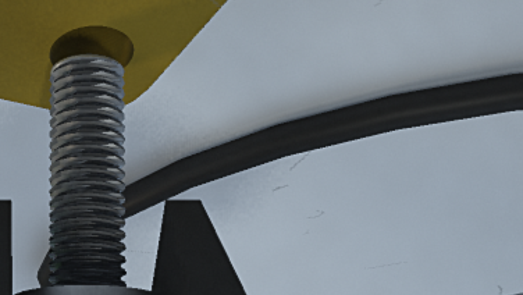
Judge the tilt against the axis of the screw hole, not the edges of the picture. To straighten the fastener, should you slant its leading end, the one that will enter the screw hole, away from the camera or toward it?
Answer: away

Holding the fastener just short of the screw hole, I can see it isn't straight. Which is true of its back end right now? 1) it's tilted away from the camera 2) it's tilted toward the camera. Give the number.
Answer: 1

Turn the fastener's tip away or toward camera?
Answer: away

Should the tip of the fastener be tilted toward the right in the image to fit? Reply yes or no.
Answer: no

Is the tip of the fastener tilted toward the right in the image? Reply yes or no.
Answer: yes

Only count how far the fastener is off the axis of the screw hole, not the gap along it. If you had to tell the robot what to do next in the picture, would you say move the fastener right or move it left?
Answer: I'd say move it right.

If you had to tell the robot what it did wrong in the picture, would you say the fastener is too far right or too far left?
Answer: I'd say it's too far left.

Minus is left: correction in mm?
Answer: 0.7 mm
